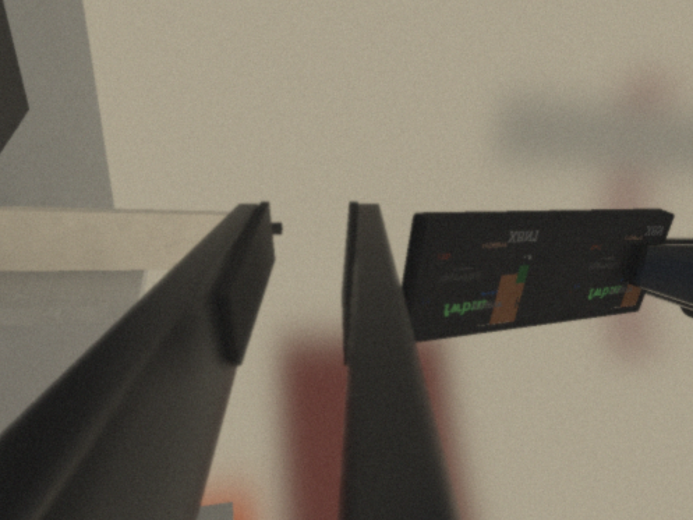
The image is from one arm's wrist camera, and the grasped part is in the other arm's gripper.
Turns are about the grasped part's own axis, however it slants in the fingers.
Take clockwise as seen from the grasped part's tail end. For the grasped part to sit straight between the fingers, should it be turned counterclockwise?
no
